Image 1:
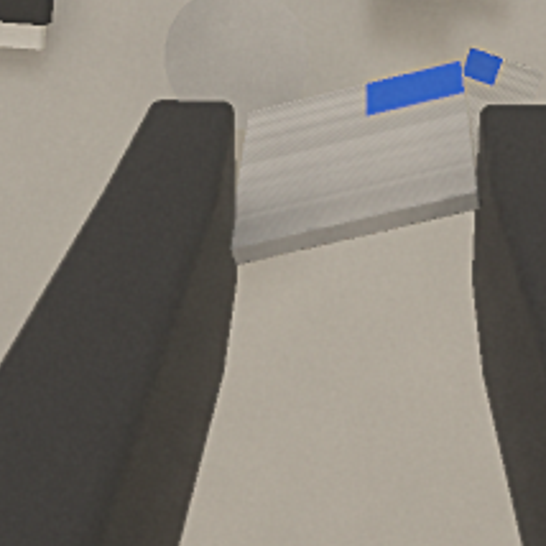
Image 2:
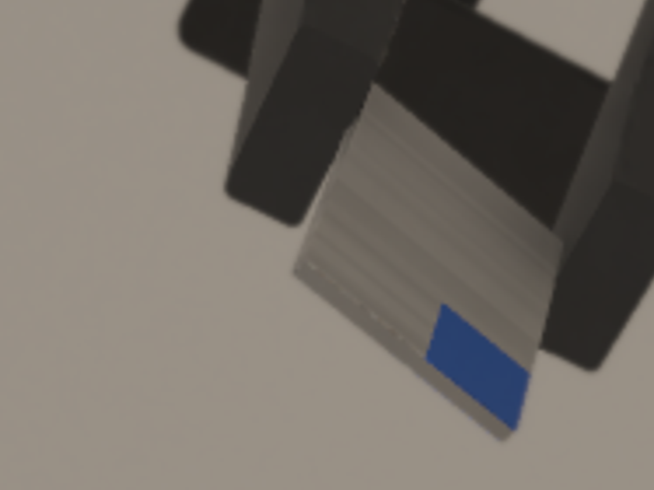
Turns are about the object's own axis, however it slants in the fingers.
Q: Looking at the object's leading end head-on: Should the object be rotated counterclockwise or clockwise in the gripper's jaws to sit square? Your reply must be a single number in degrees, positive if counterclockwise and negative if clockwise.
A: +16
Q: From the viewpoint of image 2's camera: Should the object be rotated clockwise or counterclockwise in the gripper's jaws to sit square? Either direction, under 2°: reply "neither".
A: Counterclockwise
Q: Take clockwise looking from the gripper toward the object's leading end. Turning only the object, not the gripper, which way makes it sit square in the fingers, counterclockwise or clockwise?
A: Clockwise
